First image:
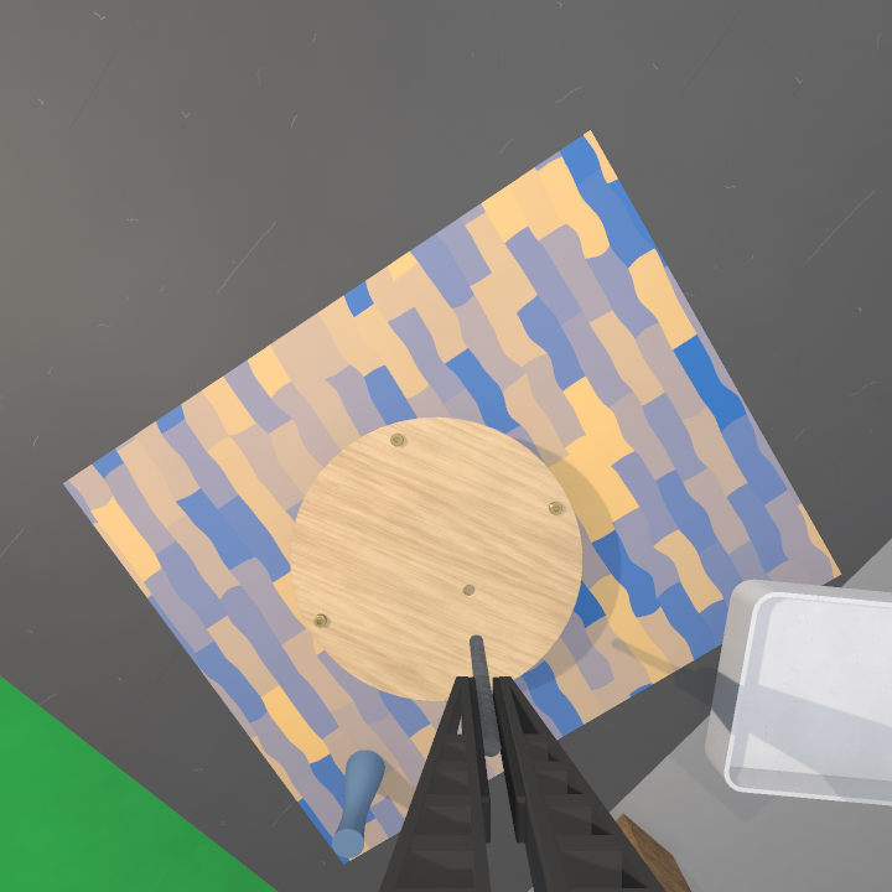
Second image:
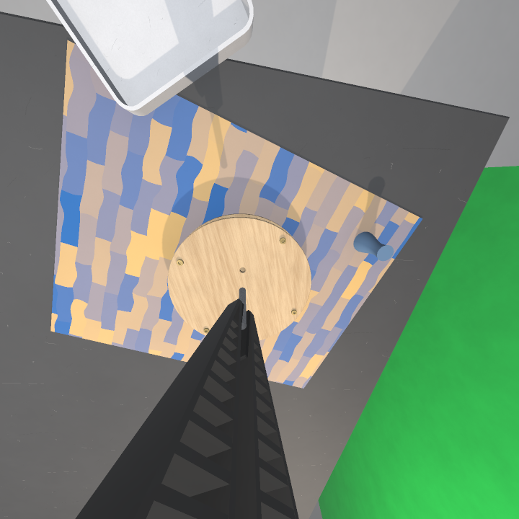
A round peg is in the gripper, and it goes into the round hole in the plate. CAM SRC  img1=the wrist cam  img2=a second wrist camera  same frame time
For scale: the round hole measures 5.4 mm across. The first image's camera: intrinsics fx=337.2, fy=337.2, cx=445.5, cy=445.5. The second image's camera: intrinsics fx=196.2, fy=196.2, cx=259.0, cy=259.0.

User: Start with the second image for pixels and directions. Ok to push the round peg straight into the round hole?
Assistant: Yes. It's lined up and straight, so guide it straight in.
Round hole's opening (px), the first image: [469, 590]
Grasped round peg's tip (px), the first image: [476, 641]
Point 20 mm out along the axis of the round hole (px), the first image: [472, 615]
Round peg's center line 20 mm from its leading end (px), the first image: [482, 683]
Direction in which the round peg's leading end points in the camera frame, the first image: [0.00, -0.08, 1.00]
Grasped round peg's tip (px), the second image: [242, 290]
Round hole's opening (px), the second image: [242, 270]
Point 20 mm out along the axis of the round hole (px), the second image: [242, 280]
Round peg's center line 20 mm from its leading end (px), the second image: [242, 305]
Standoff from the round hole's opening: 36.6 mm
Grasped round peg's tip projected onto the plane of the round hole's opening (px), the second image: [242, 270]
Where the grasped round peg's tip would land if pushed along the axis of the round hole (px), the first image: [469, 591]
